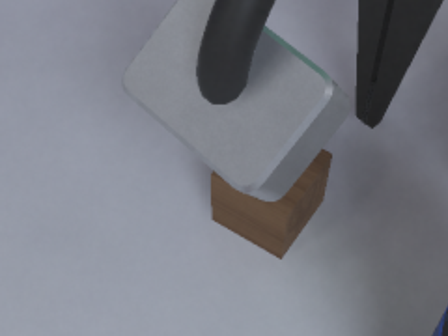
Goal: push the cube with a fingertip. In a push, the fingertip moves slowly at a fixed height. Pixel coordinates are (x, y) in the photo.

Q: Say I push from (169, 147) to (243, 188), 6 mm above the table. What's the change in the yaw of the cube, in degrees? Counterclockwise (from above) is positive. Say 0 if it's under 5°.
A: 0
